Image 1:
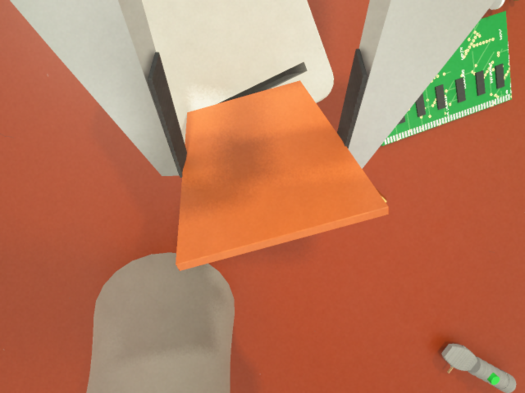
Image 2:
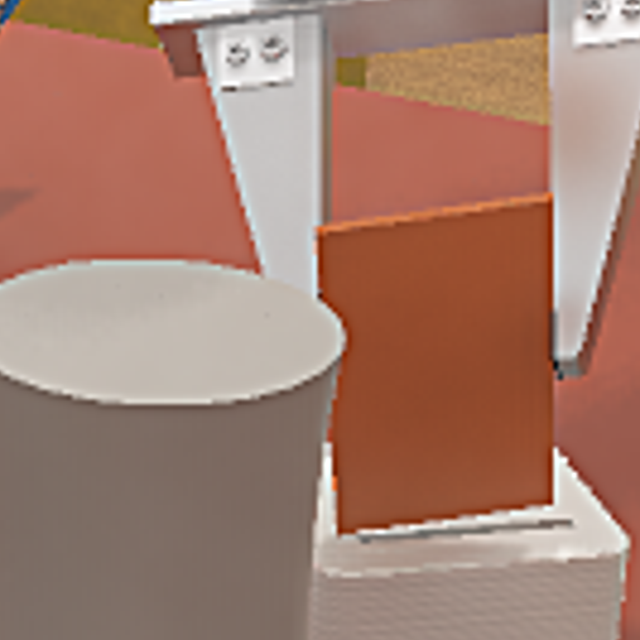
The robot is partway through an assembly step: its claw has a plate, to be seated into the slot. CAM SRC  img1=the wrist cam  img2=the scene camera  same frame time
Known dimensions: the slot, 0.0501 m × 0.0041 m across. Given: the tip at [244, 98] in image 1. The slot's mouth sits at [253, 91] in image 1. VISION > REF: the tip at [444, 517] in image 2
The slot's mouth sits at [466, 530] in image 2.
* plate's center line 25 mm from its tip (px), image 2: [441, 435]
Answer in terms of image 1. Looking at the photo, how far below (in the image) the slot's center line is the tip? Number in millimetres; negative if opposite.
3.0
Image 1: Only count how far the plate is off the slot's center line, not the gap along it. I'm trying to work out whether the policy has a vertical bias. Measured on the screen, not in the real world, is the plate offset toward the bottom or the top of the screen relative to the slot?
Bottom
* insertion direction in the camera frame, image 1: [-0.21, -0.27, 0.94]
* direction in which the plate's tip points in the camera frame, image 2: [0.08, 0.62, 0.78]
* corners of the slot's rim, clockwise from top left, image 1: [198, 112], [303, 61], [307, 70], [203, 121]
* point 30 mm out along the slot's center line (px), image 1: [269, 90]
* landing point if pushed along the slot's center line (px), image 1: [242, 98]
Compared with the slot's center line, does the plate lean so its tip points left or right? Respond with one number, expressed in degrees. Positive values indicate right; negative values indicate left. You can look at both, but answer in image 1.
3
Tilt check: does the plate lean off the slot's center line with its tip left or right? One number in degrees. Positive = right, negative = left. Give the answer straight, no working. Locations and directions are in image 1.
3
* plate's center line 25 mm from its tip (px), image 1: [250, 124]
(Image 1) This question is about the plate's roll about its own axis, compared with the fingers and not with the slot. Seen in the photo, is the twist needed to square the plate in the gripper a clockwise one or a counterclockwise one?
It's a clockwise twist.
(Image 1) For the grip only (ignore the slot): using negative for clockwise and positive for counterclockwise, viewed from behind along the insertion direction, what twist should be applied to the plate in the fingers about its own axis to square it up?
-12°
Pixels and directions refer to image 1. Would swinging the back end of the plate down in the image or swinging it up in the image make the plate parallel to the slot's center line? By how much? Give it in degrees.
20° up
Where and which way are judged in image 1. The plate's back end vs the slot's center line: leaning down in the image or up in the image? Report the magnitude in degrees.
20° down
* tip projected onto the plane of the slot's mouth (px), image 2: [442, 534]
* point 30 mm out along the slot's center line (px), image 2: [477, 406]
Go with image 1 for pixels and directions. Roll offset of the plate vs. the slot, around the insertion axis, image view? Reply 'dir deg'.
cw 8
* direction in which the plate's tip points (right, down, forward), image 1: [-0.14, -0.58, 0.80]
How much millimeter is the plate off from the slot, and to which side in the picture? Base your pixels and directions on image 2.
5.1 mm to the left
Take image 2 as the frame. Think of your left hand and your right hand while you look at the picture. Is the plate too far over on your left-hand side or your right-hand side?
It's too far over on the left-hand side.
